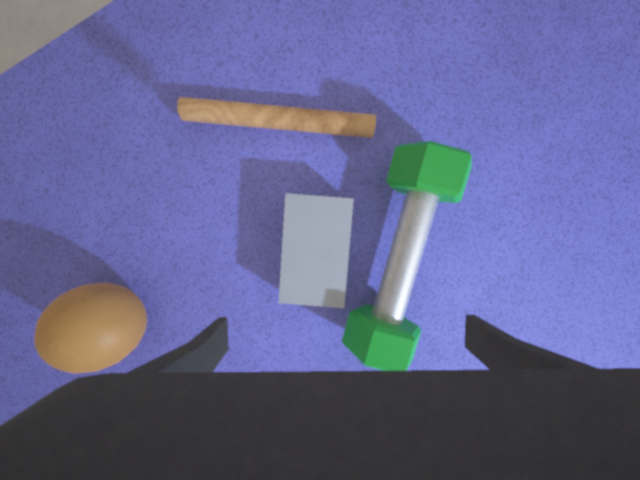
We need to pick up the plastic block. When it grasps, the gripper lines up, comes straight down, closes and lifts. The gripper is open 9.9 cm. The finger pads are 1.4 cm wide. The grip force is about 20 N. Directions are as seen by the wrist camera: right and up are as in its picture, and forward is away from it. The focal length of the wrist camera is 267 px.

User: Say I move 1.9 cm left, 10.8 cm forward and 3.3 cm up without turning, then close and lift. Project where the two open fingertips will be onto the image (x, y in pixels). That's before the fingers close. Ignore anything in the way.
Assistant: [250, 248] and [370, 246]

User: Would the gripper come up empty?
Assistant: No.

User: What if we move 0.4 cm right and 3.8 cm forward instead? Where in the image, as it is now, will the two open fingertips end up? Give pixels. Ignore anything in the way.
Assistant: [259, 309] and [435, 307]

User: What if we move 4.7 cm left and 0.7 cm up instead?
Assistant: [116, 316] and [353, 313]
